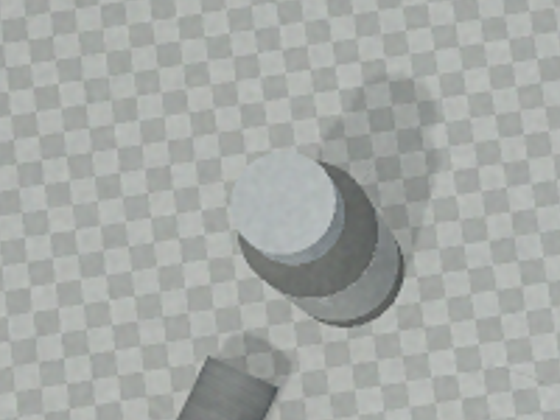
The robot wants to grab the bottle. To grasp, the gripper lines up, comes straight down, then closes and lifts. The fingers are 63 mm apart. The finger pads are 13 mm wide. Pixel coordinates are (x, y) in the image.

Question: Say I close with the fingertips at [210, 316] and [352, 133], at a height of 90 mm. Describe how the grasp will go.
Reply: It's held firmly, and lifts cleanly.
